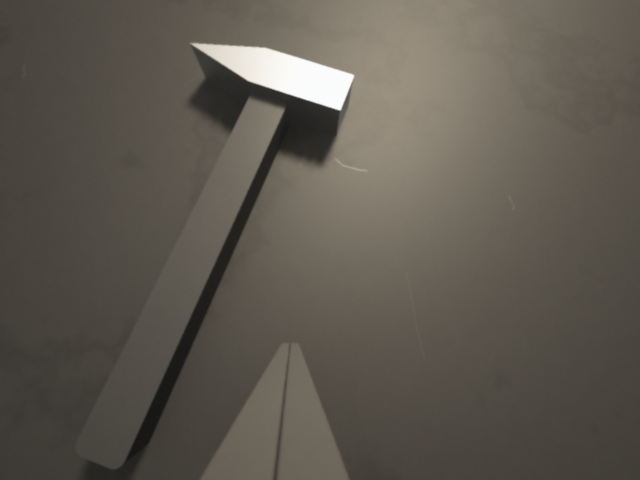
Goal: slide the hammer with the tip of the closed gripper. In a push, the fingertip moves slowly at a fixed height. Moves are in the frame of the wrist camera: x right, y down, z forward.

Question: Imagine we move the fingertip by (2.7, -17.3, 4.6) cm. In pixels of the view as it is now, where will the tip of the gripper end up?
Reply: (340, 43)

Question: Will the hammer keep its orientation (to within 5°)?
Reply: No.

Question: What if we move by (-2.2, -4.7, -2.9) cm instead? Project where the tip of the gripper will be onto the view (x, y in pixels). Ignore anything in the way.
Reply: (220, 247)

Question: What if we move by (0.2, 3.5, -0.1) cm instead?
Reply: (294, 423)

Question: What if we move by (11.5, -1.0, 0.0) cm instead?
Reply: (538, 326)

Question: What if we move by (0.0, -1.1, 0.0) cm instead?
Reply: (290, 323)
